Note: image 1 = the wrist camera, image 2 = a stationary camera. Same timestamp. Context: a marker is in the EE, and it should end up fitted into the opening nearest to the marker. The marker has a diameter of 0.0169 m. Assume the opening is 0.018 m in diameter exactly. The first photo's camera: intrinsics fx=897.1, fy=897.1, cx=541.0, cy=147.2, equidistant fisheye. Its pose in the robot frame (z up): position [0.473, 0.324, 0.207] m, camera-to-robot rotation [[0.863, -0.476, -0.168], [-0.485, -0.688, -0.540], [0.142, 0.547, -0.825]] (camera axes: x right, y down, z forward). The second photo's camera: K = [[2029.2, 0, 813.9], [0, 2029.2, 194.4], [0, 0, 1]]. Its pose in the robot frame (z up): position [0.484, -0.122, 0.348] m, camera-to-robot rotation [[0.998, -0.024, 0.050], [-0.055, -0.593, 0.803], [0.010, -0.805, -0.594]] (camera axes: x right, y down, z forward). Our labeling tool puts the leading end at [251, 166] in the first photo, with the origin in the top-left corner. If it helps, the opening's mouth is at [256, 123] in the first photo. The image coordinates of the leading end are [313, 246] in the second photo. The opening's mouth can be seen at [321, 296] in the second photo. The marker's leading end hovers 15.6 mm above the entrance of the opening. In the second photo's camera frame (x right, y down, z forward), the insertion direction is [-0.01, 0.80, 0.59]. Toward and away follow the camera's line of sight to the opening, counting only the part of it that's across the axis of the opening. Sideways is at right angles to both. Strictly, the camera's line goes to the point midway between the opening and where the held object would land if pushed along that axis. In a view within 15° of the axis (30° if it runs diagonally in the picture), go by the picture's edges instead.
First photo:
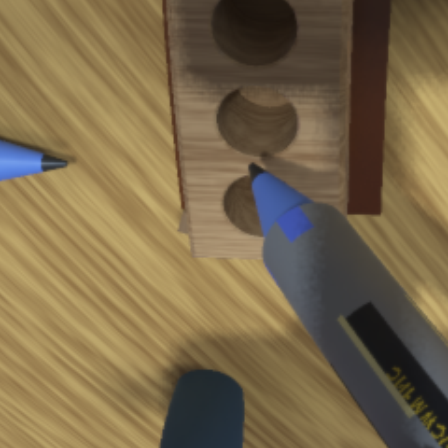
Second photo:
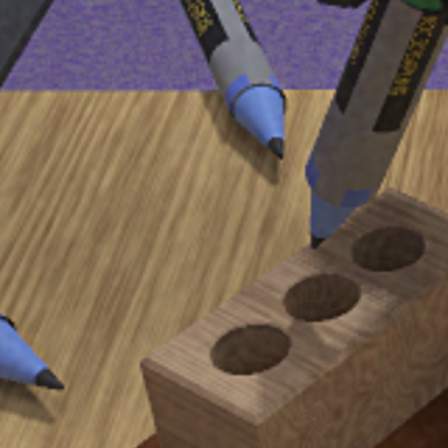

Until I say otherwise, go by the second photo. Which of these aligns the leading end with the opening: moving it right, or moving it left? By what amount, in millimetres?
0 mm

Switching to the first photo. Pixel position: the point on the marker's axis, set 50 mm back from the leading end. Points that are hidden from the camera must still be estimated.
[360, 318]

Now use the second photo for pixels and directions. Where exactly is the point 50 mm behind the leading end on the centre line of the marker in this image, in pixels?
[368, 116]

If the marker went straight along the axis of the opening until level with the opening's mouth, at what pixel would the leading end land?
[322, 298]

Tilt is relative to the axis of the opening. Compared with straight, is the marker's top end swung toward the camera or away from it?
The top end is swung toward the camera.

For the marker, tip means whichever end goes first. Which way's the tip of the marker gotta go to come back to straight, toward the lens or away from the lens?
Toward

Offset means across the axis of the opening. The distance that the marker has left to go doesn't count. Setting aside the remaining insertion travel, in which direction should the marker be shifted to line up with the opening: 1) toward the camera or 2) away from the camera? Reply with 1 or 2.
2

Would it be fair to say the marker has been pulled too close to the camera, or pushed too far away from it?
pulled

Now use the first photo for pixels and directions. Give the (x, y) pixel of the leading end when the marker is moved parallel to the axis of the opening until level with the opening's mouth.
[261, 125]

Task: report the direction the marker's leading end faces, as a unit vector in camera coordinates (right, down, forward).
[-0.58, -0.47, 0.66]

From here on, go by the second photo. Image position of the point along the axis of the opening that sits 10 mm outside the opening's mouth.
[315, 262]

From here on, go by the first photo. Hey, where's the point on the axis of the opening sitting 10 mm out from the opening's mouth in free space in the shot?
[250, 149]
